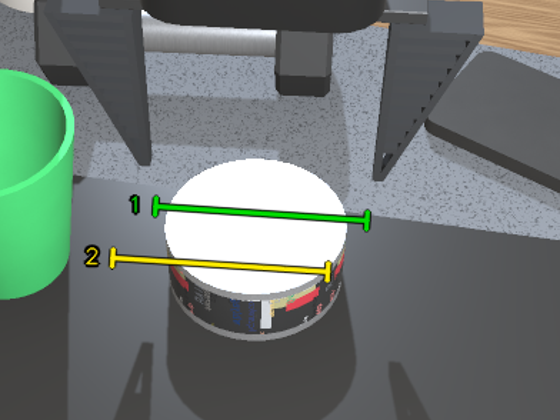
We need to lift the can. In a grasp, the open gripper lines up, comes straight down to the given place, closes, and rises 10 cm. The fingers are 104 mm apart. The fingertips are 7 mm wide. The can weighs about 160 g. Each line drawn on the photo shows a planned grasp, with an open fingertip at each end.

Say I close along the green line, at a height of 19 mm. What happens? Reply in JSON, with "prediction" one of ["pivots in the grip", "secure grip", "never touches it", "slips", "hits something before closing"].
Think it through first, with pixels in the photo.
Open fingertips: (155, 206) and (366, 220)
Way in: clear.
The fingers overlap it by 16 mm from their tips.
Width at the pads: 77 mm
Once gripped, the pads press on it about 25° from head-on.
Weight: about 160 g
Center of mass: (255, 247), 21 mm horizontally from the middle of where it's gripped
The pads can hold that.
Answer: {"prediction": "secure grip"}
